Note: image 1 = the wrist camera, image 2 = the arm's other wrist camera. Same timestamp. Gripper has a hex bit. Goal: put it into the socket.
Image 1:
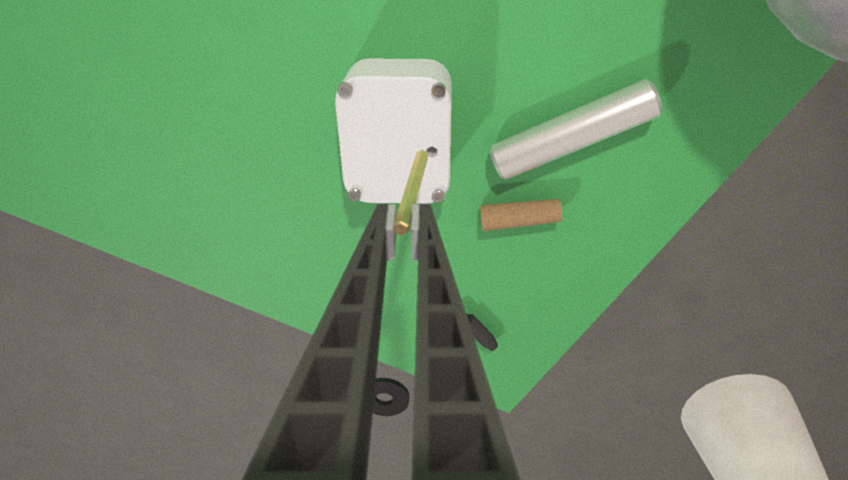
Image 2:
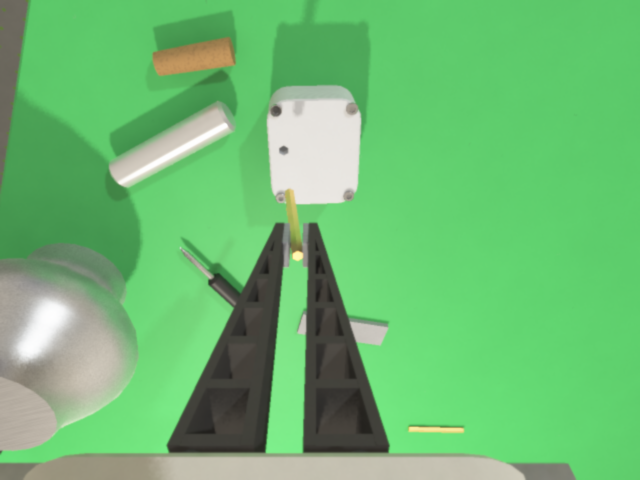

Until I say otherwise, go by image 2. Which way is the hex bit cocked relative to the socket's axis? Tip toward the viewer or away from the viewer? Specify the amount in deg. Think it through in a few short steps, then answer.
If it were straight, the hex bit would be seen about 26° from end-on
It's seen about 27° from end-on
Its back end leans 27 - 26 = 1° away from the viewer, so its tip points toward the viewer
Final answer: 1° toward

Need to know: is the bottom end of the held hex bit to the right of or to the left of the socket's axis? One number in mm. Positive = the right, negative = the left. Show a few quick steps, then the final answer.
Tip at [289, 192], socket at [283, 150]
Gap along the axis ≈ 30.0 mm
Pushed straight in, it lands at [289, 169]
Its miss has a component of 6.0 px to the right
Scale that way ≈ 1.71 px/mm
Offset = 6.0 / 1.71 = 3.5 mm
Final answer: 3.5

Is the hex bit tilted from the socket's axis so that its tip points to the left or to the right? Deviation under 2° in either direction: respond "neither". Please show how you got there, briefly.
Tip at [289, 192]
50 mm back along its center line: [296, 243]
If it were straight, that would be at [289, 243]
The difference has a component of 7.1 px to the right
At about 2.27 px/mm, that's 7.1 / 2.27 = 3.1 mm
Its back end leans asin(3.1 / 50) = 4° that way, so its tip points to the left
Final answer: Left

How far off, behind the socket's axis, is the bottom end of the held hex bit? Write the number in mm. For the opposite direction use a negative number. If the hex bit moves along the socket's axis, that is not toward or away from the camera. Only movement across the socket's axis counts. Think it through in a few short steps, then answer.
Image 2: tip at [289, 192], socket at [283, 150]
Image 1: tip at [422, 155], socket at [432, 152]
Let g be the gap along the axis, d the offset away from image 2's camera, and s the offset to the right in image 2
s ≈ 3.5 mm
In image 2 it looks 21.8 mm out along the axis: 0.36 g + 0.93 d - 0.02 s = 21.8
In image 1 it looks 1.6 mm out along the axis: 0.41 g - 0.91 d + 0.03 s = 1.6
Solving: g = 30.0 mm, d = 11.9 mm
Final answer: 11.9
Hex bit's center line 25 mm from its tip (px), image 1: [414, 181]
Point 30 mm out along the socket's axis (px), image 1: [429, 181]
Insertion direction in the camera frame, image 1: [0.05, -0.54, 0.84]
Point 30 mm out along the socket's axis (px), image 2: [283, 171]
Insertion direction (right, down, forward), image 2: [-0.05, -0.55, 0.83]
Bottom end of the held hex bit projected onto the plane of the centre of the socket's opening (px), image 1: [425, 127]

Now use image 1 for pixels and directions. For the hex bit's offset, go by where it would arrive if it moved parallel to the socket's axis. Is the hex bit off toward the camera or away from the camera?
toward the camera

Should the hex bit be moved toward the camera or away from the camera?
away from the camera
